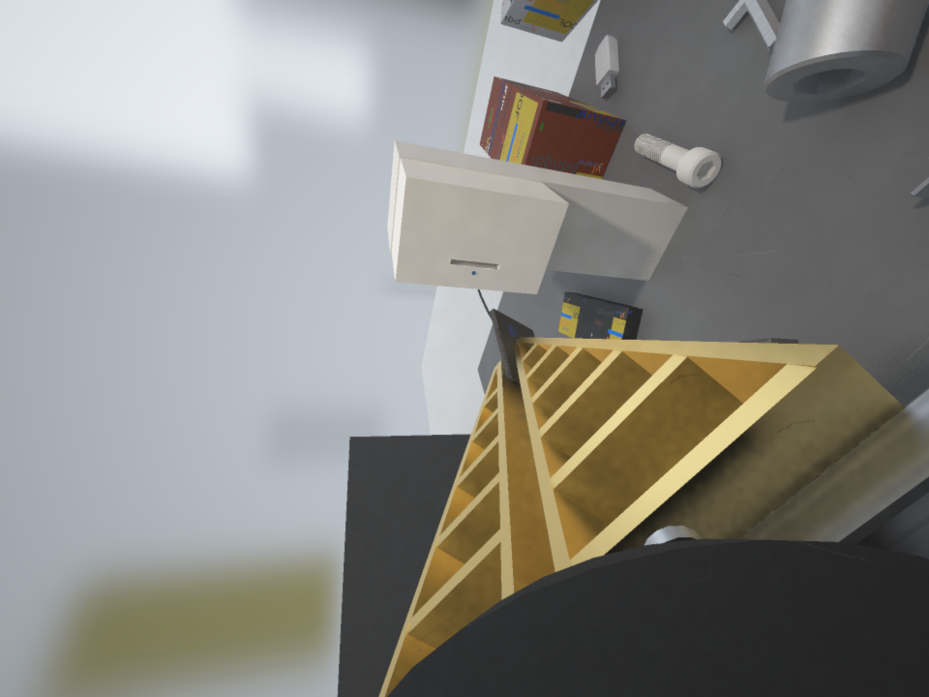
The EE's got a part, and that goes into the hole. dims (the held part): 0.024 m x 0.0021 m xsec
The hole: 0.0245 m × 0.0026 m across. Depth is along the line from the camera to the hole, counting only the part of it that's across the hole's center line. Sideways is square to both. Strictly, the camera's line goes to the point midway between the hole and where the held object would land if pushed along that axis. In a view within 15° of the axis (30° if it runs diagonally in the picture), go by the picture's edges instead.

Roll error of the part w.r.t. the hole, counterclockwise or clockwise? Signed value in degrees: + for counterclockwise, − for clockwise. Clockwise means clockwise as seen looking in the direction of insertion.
-28.6

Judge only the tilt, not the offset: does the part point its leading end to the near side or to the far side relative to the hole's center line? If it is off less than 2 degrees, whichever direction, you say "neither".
Near side

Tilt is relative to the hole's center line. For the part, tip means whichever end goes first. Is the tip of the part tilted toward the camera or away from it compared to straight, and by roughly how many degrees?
Toward the camera, 13.1°

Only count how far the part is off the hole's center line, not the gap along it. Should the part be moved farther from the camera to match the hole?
No

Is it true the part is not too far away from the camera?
No
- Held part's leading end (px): (511, 320)
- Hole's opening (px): (475, 264)
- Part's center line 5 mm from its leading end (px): (514, 330)
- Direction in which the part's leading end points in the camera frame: [-0.15, -0.80, 0.58]
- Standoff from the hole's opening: 46.5 mm
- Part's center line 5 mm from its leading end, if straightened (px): (515, 327)
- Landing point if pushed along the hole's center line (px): (484, 268)
